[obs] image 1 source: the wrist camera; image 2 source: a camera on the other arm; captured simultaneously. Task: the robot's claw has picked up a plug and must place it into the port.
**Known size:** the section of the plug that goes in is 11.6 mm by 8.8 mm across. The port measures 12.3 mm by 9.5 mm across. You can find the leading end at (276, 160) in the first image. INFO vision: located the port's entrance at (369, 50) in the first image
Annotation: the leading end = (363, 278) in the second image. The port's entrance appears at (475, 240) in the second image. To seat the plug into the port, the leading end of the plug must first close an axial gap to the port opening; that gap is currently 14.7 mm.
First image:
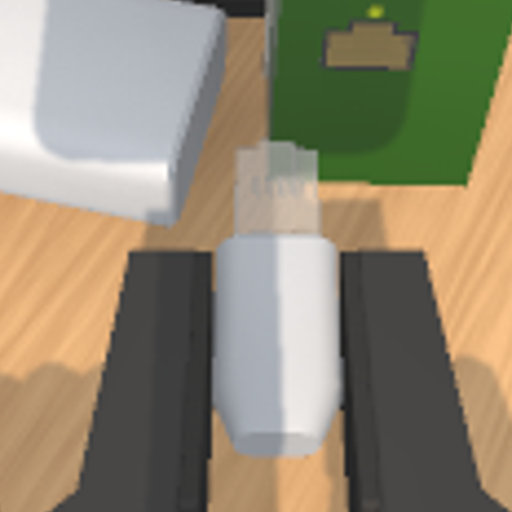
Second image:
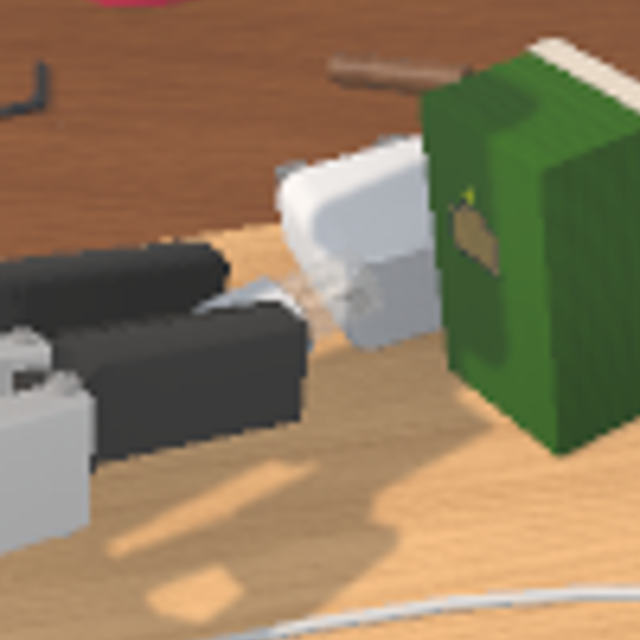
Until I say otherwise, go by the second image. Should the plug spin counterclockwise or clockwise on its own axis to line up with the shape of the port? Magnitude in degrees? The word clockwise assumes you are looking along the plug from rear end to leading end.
Clockwise, 2 deg
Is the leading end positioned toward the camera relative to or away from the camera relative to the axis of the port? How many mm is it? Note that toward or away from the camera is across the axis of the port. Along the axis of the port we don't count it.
Away, 15.4 mm
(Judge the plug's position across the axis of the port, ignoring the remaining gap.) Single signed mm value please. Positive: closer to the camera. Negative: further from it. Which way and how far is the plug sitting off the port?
-15.4
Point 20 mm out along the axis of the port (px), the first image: (377, 161)
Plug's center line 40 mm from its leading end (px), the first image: (276, 433)
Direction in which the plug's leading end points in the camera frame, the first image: [0.00, -0.78, 0.63]
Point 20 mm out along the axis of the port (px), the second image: (373, 284)
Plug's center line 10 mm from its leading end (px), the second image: (313, 302)
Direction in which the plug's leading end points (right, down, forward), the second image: [0.81, -0.44, 0.38]
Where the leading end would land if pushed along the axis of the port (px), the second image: (435, 247)
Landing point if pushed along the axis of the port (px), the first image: (276, 81)
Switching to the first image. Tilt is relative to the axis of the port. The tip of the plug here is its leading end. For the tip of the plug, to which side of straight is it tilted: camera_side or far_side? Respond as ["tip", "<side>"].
["tip", "camera_side"]
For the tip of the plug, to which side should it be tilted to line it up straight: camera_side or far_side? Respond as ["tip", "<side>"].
["tip", "far_side"]
